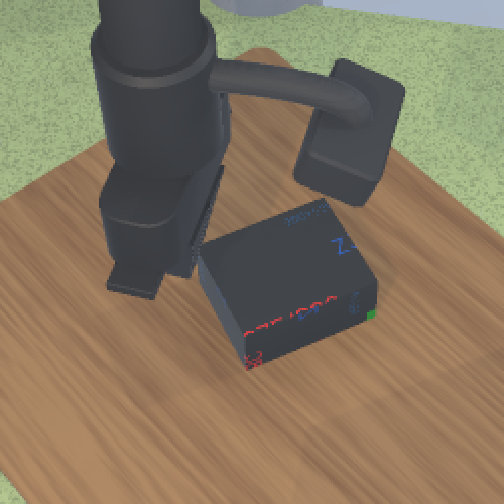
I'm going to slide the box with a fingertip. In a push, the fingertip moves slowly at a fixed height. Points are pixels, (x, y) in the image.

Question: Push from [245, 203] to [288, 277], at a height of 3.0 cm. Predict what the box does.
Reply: It slides along with almost no turn.
